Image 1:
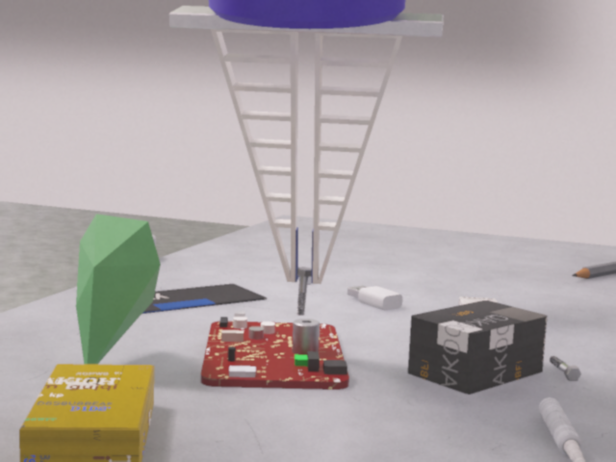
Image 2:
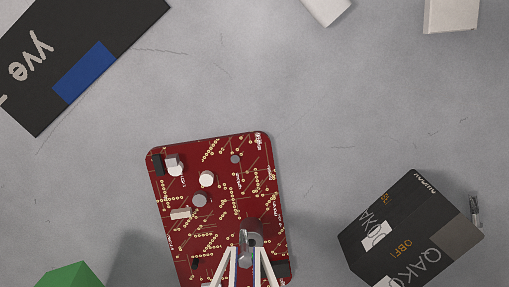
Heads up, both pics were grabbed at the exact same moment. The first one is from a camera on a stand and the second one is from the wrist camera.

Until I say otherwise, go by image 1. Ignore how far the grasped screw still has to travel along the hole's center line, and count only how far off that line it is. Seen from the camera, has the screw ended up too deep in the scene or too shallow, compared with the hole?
Too deep

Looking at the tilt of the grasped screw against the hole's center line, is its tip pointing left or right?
Left

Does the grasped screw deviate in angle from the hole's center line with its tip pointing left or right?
Left

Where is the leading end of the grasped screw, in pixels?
(300, 314)

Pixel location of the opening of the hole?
(306, 321)

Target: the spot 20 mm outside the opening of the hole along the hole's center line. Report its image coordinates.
(308, 278)

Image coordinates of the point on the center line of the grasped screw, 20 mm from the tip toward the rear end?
(304, 272)

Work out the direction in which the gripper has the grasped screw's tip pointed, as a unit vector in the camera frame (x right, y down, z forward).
[-0.09, 0.97, 0.20]

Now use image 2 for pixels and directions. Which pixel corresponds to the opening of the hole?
(251, 242)

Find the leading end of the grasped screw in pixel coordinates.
(243, 232)

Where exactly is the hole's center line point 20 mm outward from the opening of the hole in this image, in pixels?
(251, 270)

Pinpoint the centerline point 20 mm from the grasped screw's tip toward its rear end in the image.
(245, 260)

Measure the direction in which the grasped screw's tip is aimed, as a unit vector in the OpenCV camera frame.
[-0.07, -0.36, 0.93]

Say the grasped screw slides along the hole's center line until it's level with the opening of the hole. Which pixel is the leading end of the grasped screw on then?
(243, 230)

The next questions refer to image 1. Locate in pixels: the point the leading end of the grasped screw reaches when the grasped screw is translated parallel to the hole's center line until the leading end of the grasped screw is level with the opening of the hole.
(300, 317)
